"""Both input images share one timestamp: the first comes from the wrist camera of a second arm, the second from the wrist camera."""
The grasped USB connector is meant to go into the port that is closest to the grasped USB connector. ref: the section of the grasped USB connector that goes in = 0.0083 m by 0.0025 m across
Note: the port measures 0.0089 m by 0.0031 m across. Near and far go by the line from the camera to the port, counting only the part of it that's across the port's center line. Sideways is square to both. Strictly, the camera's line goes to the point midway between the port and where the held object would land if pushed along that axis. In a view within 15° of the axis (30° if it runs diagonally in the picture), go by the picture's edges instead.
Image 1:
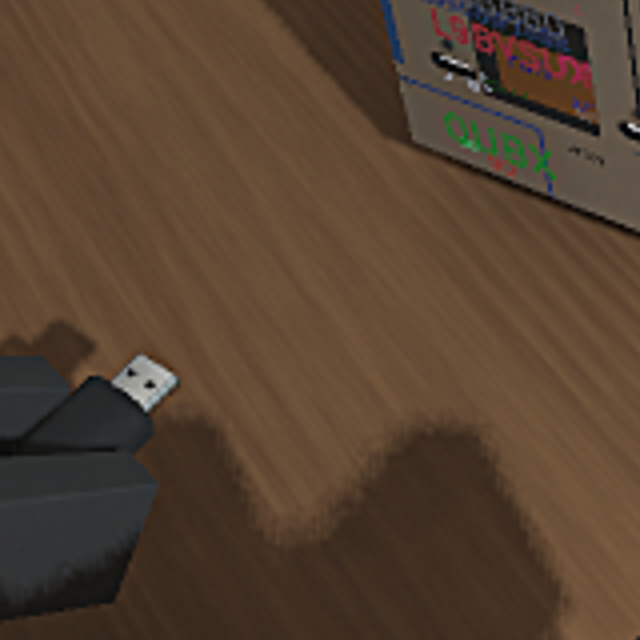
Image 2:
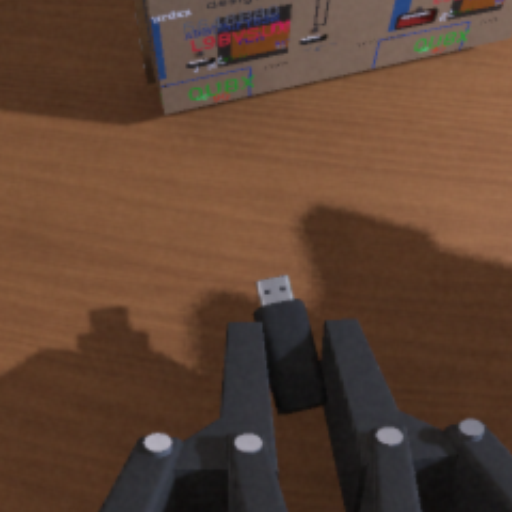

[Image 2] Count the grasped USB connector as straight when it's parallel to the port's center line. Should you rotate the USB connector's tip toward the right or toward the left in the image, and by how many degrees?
Toward the left, 3.3°
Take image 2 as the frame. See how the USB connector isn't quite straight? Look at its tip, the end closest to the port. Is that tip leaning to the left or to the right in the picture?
Right
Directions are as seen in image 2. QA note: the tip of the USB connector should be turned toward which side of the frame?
Left
